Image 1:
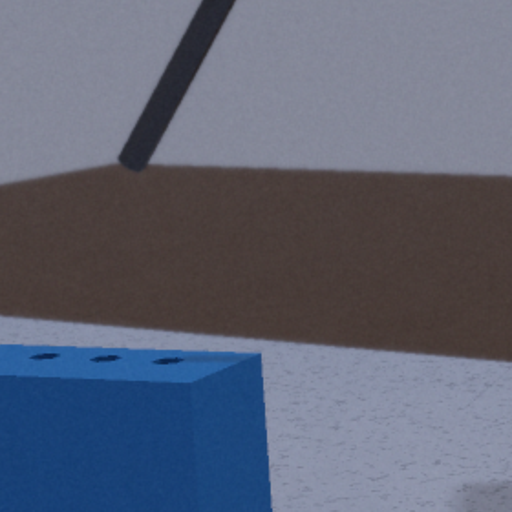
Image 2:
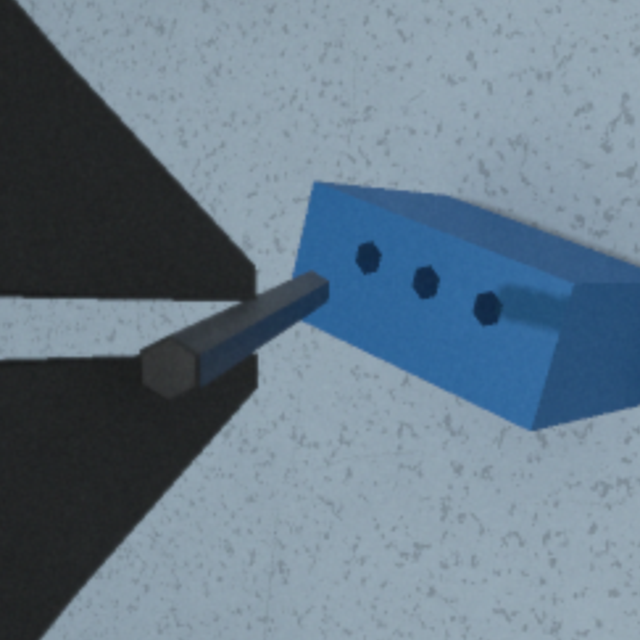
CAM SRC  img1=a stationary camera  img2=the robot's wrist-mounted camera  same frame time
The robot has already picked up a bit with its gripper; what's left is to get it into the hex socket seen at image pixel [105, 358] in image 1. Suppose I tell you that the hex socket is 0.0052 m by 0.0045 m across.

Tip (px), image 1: (130, 165)
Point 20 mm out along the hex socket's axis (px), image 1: (95, 230)
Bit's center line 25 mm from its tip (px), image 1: (205, 25)
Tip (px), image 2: (311, 290)
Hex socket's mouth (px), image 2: (425, 282)
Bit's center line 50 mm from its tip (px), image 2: (182, 362)
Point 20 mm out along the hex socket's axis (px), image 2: (329, 283)
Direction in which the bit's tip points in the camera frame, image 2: [-0.03, -0.18, 0.98]
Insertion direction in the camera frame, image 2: [0.52, -0.08, 0.85]
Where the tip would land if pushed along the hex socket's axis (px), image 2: (461, 287)
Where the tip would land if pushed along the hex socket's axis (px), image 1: (144, 358)
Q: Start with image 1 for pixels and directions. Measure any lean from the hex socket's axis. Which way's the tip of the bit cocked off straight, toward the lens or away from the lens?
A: Away
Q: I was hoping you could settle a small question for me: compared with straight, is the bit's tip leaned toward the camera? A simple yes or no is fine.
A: No
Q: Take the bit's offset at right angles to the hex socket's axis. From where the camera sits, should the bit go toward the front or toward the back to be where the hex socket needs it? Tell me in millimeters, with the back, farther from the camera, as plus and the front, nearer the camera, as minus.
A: +2.2 mm
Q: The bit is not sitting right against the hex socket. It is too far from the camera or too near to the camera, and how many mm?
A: Too near to the camera, by 2.2 mm.
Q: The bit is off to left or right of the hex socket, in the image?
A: Right
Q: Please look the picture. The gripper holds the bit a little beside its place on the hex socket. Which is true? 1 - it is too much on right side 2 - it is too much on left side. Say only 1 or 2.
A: 1
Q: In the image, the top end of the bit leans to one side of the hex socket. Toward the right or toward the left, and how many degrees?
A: Toward the right, 30°
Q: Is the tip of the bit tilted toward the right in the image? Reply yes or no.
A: no
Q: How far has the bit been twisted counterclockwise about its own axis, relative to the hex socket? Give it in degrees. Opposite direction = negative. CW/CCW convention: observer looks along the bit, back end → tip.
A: 13
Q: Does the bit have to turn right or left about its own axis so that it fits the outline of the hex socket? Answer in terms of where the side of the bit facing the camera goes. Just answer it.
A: Left
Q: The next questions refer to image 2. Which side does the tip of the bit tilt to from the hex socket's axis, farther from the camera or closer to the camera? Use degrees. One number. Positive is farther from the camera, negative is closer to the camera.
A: 33
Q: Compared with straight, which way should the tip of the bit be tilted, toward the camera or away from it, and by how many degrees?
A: Toward the camera, 33°
